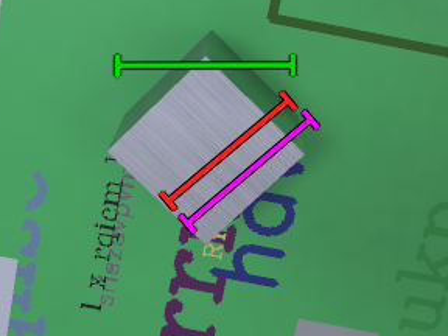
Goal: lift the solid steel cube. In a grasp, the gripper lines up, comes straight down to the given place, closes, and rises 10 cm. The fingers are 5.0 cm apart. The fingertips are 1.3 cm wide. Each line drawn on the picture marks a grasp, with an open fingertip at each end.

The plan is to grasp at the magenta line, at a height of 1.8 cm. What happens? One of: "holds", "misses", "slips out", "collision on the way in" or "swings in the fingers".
holds
